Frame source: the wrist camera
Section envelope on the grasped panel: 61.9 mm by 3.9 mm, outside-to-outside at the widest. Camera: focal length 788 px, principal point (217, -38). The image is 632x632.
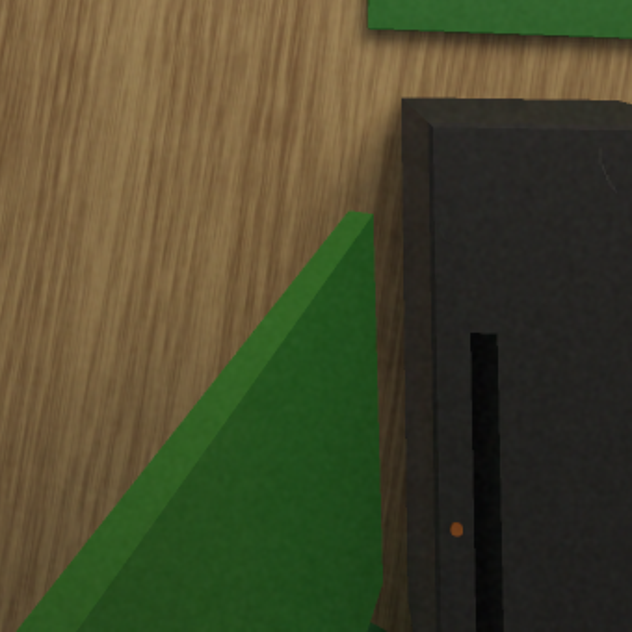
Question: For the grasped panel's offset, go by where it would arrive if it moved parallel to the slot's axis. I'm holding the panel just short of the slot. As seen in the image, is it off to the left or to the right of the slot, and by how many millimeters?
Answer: To the left, 13.6 mm
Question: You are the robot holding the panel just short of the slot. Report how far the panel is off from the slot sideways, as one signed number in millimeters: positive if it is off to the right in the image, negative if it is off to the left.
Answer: -13.6 mm
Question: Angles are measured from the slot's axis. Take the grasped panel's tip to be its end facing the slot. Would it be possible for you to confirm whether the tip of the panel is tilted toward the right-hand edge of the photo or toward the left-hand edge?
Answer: It is tilted toward the right-hand edge.
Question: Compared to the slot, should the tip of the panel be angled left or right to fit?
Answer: Left.
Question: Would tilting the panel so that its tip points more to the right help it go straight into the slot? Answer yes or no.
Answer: no
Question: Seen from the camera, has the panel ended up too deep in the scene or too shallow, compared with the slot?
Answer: Too shallow
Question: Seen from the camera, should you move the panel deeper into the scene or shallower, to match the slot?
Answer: Deeper
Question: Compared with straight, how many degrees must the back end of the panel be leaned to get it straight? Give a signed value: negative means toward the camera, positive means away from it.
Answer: -4°
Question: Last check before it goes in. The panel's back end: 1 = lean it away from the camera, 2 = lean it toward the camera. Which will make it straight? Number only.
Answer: 2
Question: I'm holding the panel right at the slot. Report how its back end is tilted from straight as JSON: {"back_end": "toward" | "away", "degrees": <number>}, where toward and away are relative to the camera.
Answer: {"back_end": "away", "degrees": 4}
